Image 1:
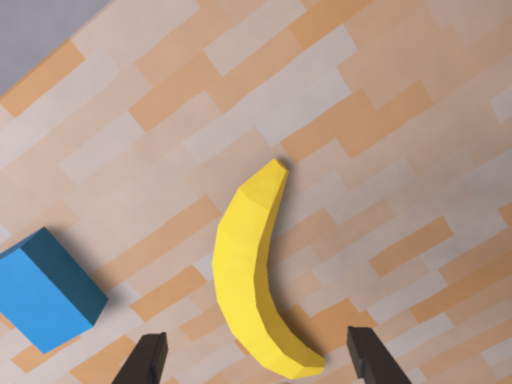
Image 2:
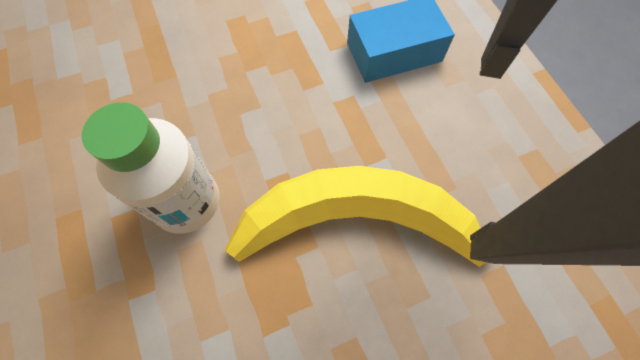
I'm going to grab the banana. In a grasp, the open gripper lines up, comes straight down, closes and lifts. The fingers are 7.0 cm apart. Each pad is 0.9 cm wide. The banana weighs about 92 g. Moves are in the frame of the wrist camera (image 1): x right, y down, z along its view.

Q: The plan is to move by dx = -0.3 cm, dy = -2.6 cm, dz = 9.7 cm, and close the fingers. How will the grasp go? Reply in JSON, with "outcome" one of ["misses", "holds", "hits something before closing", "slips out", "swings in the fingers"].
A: {"outcome": "holds"}

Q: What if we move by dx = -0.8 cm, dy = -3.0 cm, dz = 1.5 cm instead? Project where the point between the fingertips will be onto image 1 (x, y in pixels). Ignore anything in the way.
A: [238, 255]

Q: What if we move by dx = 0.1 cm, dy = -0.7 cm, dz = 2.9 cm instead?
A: [258, 300]

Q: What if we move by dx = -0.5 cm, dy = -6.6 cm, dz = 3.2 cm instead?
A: [246, 173]

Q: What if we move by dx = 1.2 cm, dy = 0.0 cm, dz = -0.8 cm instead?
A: [289, 346]
